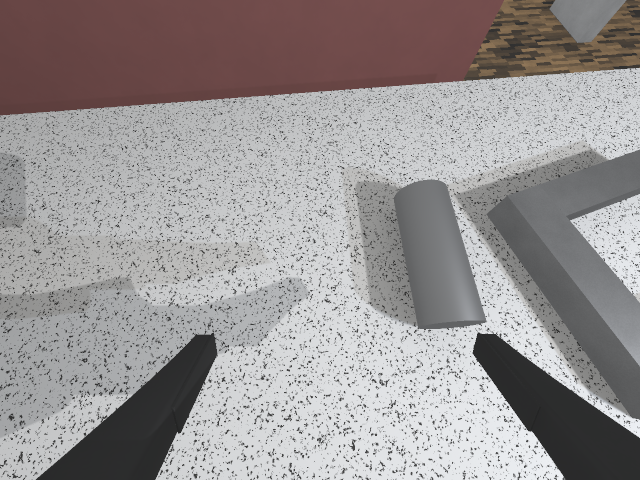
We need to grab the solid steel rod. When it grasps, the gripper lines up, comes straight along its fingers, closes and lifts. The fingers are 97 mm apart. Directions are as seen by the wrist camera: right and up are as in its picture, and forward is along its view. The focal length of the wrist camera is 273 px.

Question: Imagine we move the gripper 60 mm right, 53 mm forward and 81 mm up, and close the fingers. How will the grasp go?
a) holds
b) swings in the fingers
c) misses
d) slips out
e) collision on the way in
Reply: c

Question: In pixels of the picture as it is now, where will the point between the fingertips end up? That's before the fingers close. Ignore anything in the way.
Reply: (443, 164)

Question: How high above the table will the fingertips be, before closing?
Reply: 58 mm
